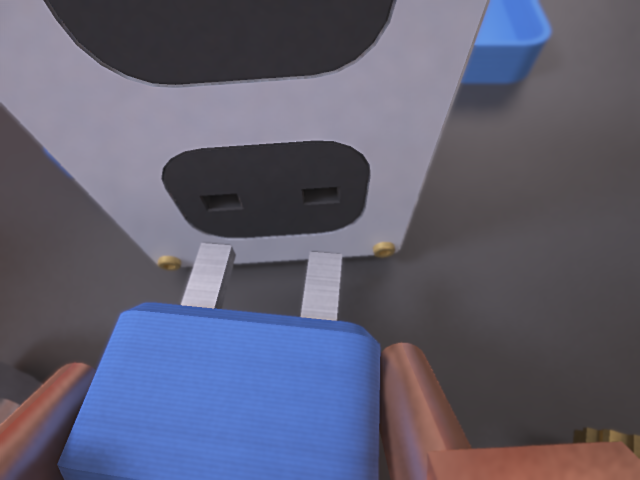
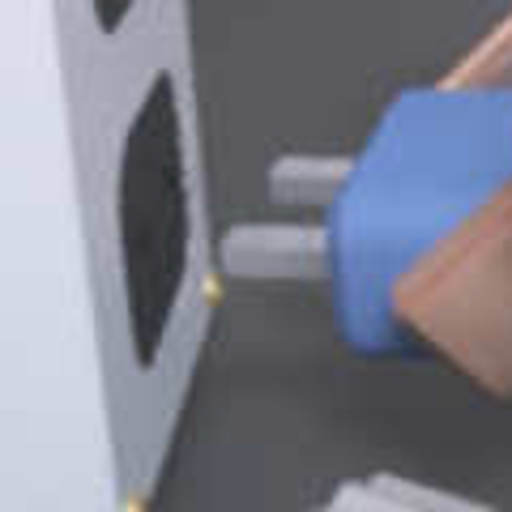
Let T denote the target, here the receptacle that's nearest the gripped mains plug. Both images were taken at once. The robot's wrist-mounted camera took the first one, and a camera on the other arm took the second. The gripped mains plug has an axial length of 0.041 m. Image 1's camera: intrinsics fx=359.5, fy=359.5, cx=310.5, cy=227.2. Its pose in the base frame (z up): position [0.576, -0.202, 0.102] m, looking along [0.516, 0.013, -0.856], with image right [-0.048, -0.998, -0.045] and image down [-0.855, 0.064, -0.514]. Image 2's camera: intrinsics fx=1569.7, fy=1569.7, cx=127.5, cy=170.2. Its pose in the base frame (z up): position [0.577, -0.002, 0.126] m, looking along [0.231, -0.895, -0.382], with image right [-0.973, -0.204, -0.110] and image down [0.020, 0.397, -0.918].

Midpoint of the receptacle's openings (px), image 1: [271, 199]
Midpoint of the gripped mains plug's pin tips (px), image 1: [272, 251]
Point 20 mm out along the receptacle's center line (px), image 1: [270, 284]
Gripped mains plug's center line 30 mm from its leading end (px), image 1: [238, 416]
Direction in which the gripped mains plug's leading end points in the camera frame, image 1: [0.12, -0.83, 0.54]
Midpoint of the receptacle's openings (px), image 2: [157, 215]
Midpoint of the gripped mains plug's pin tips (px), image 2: [250, 213]
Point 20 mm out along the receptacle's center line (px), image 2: [303, 213]
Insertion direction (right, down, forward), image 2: [-0.97, 0.02, 0.23]
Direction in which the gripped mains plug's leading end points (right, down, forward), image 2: [-0.92, -0.01, 0.39]
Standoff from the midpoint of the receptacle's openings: 12.9 mm
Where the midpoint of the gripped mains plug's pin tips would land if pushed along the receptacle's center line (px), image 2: [157, 215]
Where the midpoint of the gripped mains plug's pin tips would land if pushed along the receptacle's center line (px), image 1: [272, 199]
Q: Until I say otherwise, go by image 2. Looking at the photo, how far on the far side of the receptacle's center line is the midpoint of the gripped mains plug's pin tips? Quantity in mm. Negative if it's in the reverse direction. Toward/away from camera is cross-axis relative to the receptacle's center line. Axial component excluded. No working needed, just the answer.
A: +0.2
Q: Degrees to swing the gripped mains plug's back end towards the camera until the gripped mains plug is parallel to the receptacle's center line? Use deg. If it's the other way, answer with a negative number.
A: -9.6
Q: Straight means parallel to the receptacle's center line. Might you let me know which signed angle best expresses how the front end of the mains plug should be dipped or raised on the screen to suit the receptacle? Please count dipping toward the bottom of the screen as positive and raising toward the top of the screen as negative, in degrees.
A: +1.9°
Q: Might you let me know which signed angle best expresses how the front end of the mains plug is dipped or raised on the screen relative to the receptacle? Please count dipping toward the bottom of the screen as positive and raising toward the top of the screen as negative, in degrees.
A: -1.9°
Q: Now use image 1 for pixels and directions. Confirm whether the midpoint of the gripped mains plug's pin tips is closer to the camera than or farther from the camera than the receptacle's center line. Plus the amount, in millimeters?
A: 0.0 mm
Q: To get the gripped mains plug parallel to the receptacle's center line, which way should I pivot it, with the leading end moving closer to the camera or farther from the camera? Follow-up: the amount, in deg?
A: Closer, 0.9 degrees
